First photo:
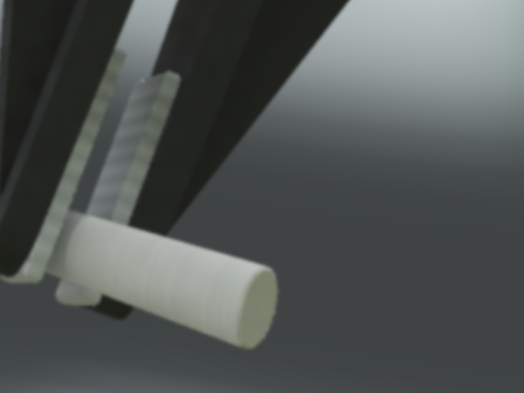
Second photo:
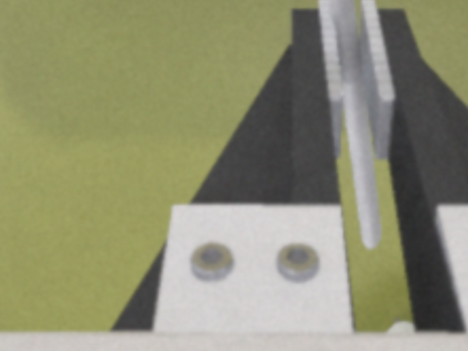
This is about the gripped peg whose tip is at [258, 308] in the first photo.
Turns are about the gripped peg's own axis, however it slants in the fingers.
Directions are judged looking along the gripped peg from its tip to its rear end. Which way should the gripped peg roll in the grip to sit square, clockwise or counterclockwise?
clockwise

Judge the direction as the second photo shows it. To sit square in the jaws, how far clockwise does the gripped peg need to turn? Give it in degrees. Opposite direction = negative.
-8

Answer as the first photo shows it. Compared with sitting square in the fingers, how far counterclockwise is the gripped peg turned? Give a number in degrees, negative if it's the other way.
8

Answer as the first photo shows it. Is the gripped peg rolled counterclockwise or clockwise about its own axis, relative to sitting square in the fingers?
counterclockwise

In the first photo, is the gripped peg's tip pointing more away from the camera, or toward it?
toward
